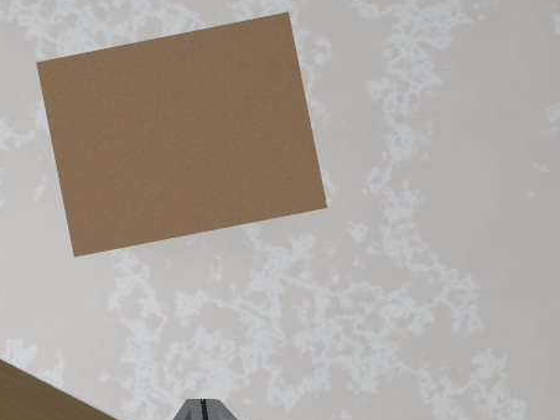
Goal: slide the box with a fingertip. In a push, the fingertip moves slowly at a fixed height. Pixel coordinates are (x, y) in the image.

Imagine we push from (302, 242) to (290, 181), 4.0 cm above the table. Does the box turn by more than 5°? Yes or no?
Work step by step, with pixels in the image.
In the image, it goes mostly up.
The center of mass is at (181, 149).
The push's line passes right of the center of mass.
Pushing up, right of the center of mass, turns it counterclockwise.
Answer: Yes
